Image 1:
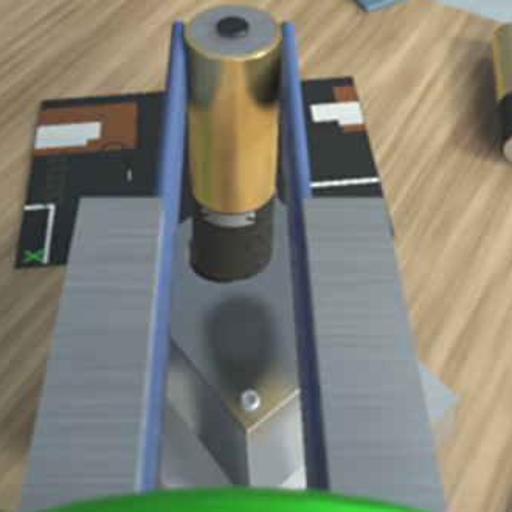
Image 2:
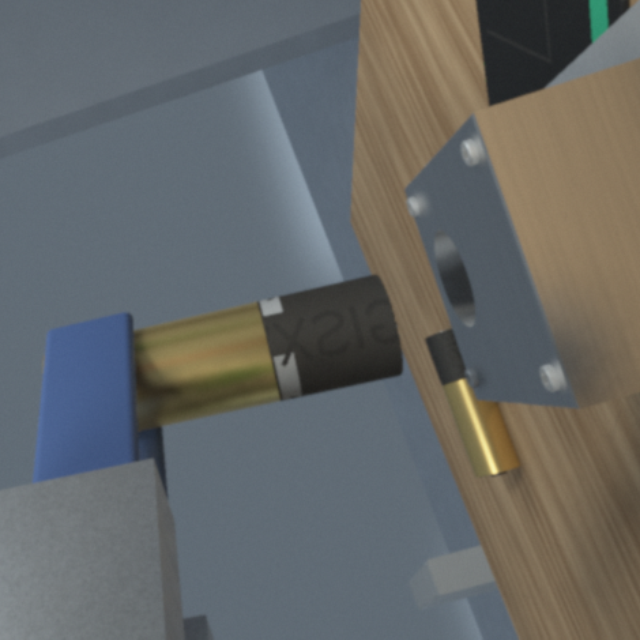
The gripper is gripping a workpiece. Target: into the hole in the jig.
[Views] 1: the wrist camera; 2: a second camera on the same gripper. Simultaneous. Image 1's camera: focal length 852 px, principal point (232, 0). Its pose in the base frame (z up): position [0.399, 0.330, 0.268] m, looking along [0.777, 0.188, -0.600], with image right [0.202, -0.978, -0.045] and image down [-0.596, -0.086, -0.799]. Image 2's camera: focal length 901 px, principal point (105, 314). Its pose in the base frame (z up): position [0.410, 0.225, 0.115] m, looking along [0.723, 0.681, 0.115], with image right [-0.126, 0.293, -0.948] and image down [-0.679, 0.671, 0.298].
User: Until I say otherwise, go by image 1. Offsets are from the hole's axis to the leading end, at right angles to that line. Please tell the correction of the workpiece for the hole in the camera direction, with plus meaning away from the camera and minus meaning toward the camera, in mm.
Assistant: +13 mm
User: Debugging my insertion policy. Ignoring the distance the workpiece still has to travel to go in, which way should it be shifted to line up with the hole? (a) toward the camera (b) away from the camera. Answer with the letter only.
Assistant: b
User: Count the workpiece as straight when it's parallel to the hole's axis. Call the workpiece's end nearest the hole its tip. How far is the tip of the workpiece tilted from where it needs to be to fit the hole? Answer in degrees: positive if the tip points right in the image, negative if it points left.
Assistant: -3°
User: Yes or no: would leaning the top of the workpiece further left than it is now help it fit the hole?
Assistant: yes
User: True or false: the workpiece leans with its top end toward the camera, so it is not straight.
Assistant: False
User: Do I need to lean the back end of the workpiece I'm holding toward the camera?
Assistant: Yes.
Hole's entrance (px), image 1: (223, 250)
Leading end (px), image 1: (232, 249)
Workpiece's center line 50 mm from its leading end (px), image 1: (232, 101)
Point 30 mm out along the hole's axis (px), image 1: (217, 180)
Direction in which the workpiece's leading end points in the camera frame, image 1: [0.00, 0.84, 0.55]
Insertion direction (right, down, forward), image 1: [0.05, 0.80, 0.60]
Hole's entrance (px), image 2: (454, 278)
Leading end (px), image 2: (389, 324)
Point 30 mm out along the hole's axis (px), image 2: (316, 320)
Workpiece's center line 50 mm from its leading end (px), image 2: (148, 377)
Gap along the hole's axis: 18 mm
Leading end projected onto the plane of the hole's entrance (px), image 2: (478, 297)
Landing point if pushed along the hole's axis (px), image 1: (235, 290)
